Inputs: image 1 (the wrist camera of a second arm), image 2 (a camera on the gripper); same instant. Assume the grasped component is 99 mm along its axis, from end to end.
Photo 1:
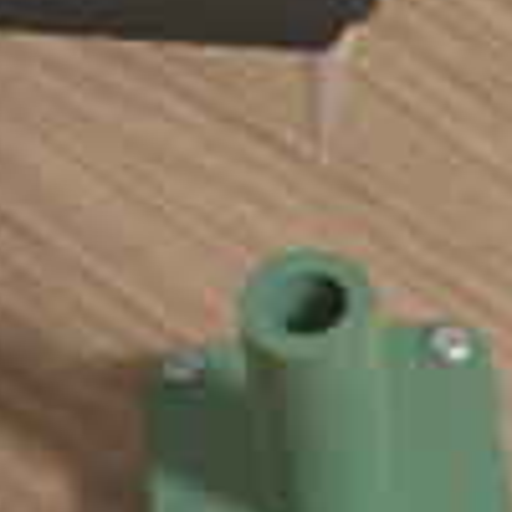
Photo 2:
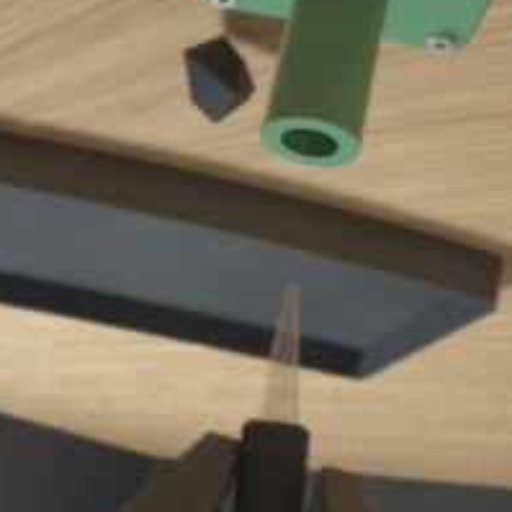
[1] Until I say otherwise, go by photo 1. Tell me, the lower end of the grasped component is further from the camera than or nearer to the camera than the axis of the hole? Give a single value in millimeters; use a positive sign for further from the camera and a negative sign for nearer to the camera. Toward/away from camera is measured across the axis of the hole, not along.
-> 1.8
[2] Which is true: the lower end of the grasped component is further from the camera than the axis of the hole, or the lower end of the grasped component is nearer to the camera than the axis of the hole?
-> further
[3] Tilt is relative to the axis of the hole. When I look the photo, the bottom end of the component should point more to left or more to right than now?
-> right
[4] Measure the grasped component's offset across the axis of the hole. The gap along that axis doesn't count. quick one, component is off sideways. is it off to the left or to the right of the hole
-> to the right
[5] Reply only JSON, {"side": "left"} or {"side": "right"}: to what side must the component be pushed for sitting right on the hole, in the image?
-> {"side": "left"}
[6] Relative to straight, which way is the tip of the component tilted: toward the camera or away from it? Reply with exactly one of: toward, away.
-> toward
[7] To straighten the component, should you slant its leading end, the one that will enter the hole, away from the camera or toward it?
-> away
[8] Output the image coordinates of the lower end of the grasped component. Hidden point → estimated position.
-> [320, 157]
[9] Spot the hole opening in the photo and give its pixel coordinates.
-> [307, 303]
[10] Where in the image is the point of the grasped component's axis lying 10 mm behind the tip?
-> [322, 88]
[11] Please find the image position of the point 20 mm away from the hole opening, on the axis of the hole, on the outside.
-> [294, 187]
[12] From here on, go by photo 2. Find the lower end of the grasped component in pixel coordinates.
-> [293, 282]
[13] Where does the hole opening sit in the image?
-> [309, 143]
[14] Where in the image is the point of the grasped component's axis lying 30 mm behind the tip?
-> [270, 479]
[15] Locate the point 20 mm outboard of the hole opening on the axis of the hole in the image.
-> [286, 259]
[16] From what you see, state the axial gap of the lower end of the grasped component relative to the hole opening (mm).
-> 22.4 mm
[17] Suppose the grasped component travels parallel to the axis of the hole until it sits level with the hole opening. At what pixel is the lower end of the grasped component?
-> [319, 153]
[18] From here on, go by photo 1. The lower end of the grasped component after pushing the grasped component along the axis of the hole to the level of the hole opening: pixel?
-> [332, 288]
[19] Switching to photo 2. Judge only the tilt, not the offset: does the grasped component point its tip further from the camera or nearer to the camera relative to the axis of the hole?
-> nearer
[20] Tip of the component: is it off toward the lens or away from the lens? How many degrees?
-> Toward the lens, 6°
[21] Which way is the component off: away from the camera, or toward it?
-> away
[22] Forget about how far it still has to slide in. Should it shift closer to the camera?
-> Yes
